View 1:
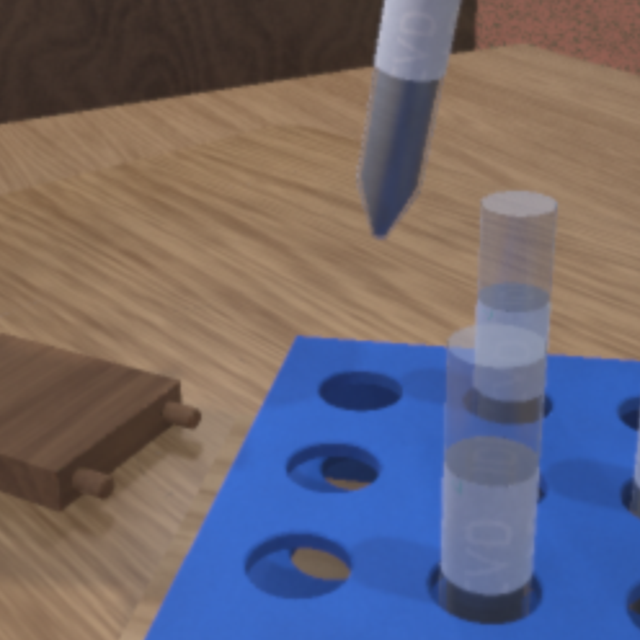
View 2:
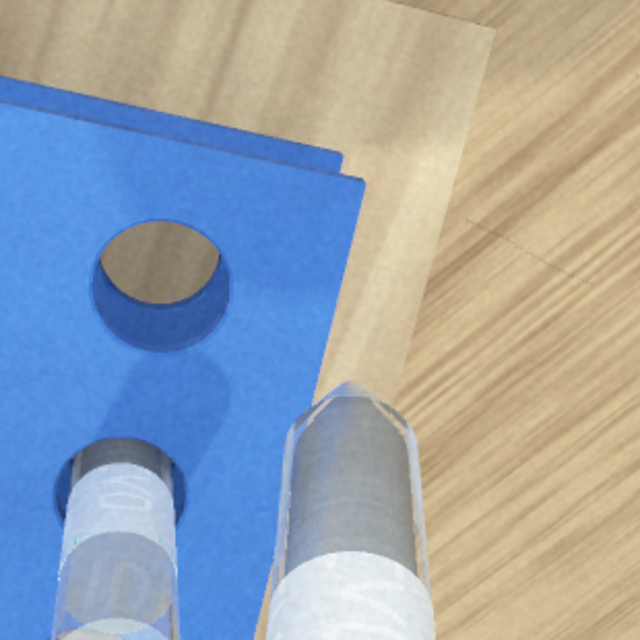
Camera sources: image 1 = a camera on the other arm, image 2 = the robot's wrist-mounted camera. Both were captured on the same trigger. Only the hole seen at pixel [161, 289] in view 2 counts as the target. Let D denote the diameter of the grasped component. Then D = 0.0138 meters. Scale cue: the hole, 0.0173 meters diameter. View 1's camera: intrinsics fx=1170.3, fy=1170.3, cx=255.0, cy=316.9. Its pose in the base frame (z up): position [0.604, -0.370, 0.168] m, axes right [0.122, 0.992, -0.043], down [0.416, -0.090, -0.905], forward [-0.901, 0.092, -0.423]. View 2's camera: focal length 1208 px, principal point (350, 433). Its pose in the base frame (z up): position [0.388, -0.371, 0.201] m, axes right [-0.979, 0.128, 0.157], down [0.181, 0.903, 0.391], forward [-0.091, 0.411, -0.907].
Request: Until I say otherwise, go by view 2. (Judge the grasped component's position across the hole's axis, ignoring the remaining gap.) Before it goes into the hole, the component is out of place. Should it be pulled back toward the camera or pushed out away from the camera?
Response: Pulled back

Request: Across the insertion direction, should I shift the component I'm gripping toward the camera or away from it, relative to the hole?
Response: I should shift it toward the camera.

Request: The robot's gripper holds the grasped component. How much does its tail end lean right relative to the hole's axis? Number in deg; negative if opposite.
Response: -10

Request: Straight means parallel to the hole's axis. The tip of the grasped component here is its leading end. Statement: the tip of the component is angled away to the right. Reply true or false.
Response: true

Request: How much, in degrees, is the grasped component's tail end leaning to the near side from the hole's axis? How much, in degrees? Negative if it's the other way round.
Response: -6

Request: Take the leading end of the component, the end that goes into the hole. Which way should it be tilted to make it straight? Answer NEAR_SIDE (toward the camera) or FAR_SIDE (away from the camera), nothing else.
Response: FAR_SIDE

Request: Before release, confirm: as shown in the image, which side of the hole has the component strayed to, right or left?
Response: Right

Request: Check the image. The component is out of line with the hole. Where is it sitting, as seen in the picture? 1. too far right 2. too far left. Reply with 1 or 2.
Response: 1
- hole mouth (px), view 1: (361, 389)
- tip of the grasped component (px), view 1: (379, 235)
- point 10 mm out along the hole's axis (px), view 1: (360, 346)
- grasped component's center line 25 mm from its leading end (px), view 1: (398, 128)
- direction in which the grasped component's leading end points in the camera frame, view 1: [-0.10, 0.82, 0.56]
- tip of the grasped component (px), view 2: (350, 394)
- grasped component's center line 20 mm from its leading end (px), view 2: (350, 495)
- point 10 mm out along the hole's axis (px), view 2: (162, 313)
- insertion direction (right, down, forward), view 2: [-0.16, -0.39, 0.91]
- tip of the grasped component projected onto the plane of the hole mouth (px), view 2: (319, 322)
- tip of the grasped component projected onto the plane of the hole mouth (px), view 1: (378, 344)
